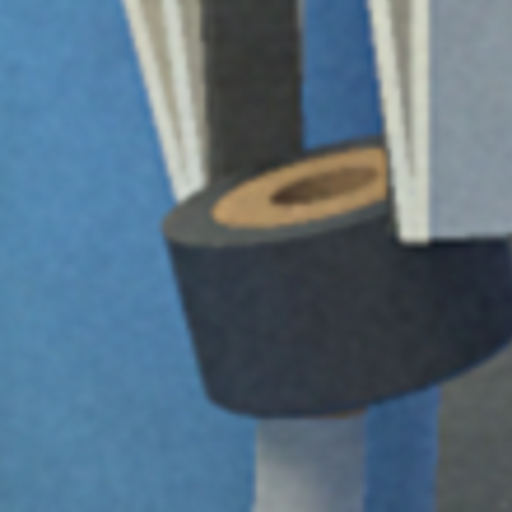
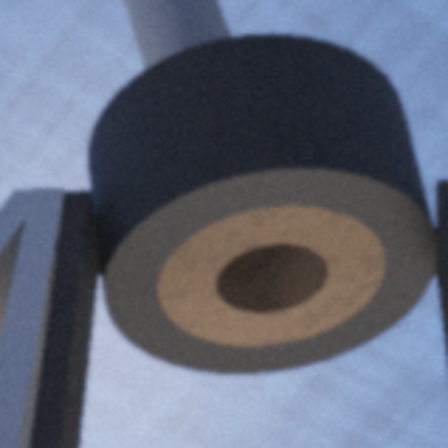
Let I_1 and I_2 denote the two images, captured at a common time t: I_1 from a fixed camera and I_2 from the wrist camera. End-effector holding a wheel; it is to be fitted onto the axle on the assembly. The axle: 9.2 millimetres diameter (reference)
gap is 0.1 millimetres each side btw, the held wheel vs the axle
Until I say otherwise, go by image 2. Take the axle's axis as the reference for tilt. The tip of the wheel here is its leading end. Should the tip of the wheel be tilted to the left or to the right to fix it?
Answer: The tip should be tilted to the left.

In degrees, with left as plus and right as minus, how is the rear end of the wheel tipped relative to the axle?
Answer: +7°

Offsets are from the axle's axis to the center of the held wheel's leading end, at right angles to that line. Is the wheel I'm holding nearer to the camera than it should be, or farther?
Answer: It's nearer than it should be.

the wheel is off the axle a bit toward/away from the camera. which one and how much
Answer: toward, 3.8 mm

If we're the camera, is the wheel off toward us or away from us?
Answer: toward us

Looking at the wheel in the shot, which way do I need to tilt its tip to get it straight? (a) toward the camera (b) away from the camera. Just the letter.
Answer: b

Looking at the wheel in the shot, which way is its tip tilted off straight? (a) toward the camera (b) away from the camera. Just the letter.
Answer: a

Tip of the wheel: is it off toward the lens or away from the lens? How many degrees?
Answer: Toward the lens, 15°

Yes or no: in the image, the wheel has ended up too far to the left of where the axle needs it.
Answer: No
